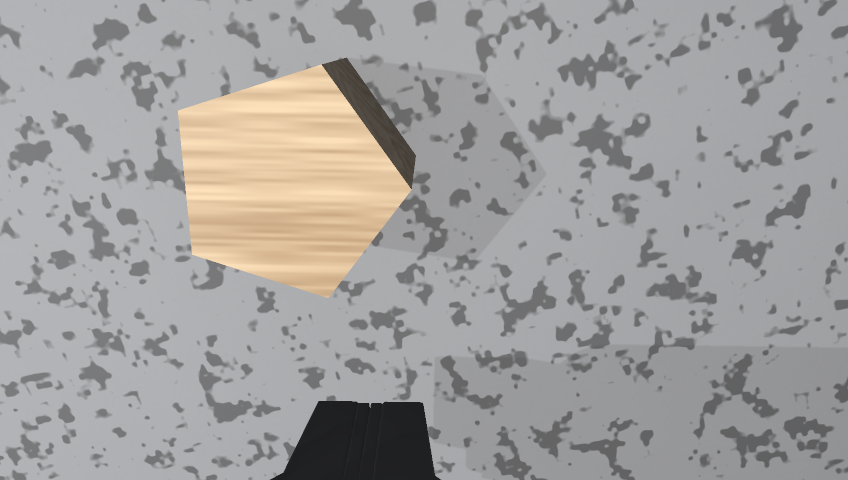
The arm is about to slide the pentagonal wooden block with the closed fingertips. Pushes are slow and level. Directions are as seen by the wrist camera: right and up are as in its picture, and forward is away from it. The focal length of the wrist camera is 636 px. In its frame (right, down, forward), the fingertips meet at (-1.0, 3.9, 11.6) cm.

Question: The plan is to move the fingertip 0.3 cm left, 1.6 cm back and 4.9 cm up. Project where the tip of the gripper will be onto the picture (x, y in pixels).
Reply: (345, 178)

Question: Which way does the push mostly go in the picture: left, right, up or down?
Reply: up

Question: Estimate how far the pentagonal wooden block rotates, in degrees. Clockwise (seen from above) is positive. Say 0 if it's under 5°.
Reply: -28
